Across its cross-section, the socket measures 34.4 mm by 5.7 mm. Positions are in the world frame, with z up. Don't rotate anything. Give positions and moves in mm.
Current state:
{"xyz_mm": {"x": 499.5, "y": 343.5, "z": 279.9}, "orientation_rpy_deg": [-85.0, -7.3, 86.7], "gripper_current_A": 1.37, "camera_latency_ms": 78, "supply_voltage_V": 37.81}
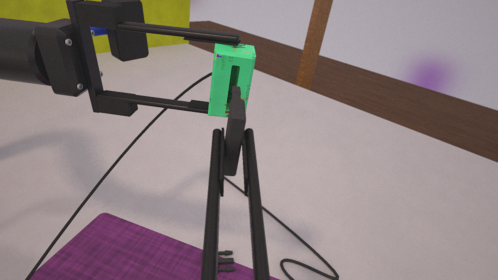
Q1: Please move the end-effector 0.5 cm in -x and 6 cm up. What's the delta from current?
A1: {"x": -5.0, "y": 0.0, "z": 60.0}
